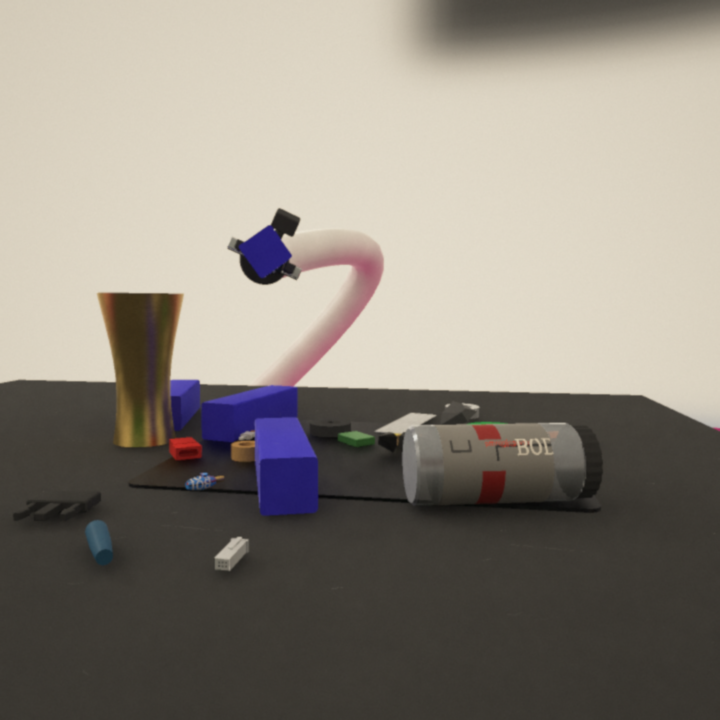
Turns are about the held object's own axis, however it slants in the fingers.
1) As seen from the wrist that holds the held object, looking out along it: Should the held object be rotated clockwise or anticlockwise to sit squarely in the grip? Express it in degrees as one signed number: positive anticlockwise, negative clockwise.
-30

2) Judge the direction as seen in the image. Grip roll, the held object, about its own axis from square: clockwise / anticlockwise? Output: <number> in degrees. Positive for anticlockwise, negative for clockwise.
-30
